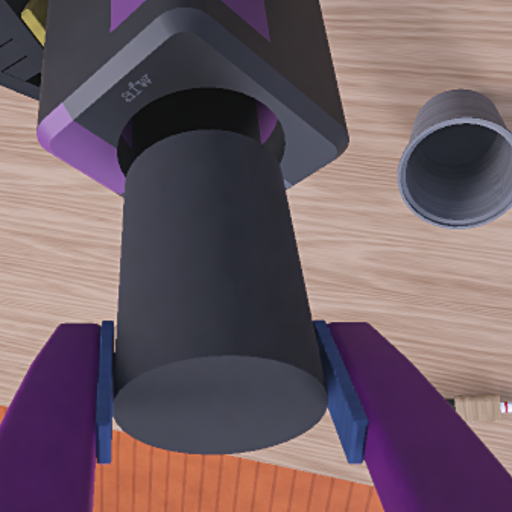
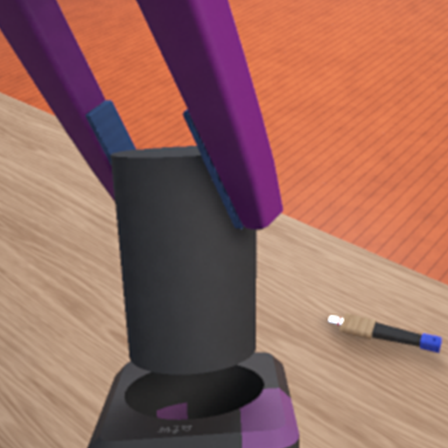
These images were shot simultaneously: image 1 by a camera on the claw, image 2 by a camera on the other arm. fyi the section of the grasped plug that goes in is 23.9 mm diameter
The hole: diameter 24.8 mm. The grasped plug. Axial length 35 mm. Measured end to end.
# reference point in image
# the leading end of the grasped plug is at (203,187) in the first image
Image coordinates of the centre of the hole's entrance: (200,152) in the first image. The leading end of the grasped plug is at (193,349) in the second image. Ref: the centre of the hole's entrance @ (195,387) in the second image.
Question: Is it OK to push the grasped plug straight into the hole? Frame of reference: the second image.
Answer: Yes. It's lined up and straight, so push it straight in.
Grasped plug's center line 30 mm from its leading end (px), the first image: (216,370)
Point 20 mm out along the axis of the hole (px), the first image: (208,259)
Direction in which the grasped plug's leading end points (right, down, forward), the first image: [0.01, -0.81, 0.58]
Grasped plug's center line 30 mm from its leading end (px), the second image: (185,181)
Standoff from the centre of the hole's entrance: 7 mm
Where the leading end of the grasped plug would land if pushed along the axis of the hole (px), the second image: (195,387)
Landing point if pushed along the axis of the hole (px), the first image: (200,152)
